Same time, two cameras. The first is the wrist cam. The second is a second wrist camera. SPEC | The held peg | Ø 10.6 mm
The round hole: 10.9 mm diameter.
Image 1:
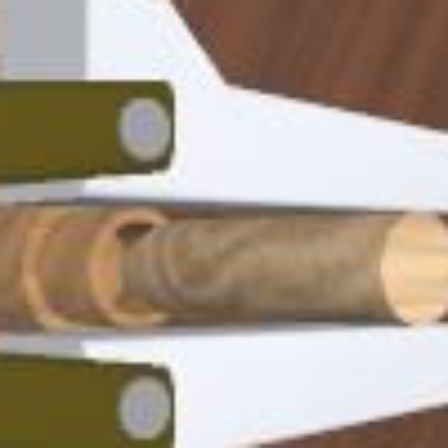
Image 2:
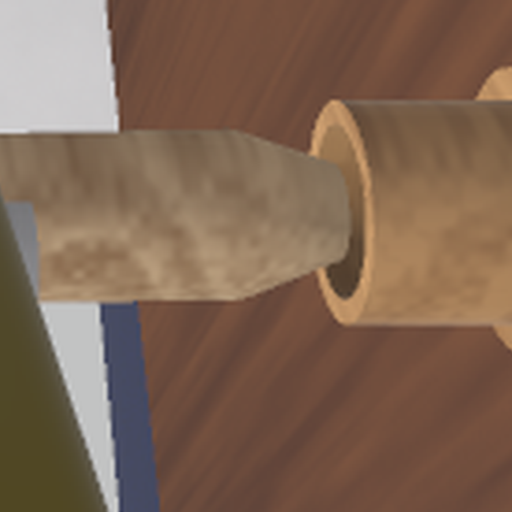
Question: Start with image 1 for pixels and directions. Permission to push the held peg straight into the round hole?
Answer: Yes. It's lined up and straight, so slide it straight in.
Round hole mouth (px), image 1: (139, 268)
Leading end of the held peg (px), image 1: (140, 268)
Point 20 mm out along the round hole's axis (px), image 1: (256, 272)
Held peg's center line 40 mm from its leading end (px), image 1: (403, 268)
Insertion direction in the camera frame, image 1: [-0.74, -0.02, 0.67]
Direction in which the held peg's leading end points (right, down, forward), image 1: [-0.74, 0.00, 0.67]
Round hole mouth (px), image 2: (339, 211)
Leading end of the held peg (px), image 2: (336, 211)
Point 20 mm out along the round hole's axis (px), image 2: (21, 212)
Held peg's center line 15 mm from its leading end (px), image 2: (97, 216)
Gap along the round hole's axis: 0.2 mm
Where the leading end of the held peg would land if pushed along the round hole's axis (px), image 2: (339, 211)
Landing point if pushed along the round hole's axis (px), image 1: (139, 268)
